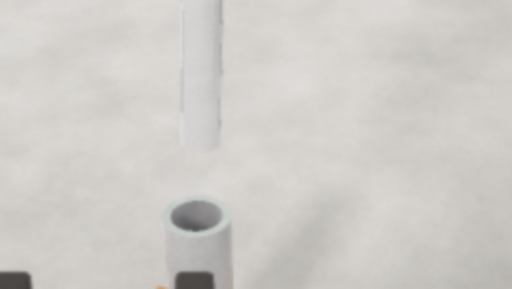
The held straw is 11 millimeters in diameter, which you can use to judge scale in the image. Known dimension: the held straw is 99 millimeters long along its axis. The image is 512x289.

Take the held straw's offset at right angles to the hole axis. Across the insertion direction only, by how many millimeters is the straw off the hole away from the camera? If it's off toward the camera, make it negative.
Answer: -4 mm
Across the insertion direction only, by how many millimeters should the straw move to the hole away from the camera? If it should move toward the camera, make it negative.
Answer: +4 mm
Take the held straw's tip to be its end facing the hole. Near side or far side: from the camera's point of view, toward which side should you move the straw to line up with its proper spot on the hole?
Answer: Far side
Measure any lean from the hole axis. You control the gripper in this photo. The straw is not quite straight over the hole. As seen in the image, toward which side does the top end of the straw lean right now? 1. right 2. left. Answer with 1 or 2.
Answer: 1
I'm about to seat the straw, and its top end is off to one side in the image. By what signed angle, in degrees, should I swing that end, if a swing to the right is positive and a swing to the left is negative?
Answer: -3°
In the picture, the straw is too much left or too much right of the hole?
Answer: Too much right
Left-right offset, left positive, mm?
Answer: -2 mm
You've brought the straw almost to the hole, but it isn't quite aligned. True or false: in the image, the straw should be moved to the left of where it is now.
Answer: True
